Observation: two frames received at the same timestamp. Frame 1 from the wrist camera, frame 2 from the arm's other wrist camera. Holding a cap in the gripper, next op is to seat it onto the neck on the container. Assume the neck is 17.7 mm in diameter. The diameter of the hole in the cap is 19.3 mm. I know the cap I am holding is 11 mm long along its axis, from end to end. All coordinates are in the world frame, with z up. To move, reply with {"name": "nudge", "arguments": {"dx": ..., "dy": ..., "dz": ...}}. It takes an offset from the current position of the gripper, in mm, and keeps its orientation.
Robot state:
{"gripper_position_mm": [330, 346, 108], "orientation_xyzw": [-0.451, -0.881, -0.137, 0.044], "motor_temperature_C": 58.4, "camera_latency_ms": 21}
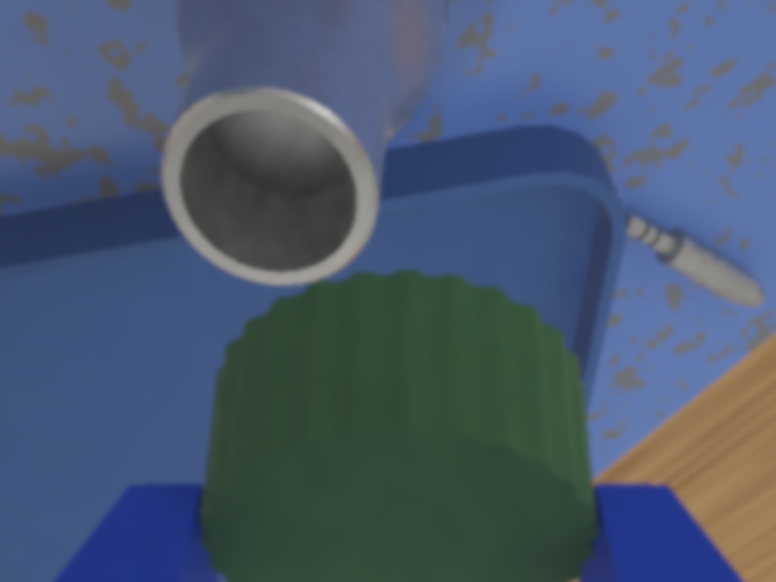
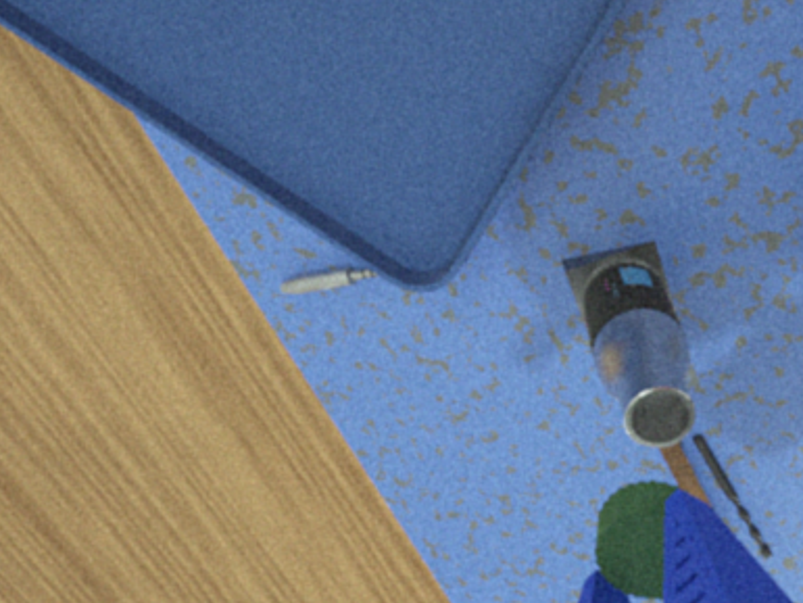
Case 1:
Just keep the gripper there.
{"name": "nudge", "arguments": {"dx": 0, "dy": 0, "dz": 0}}
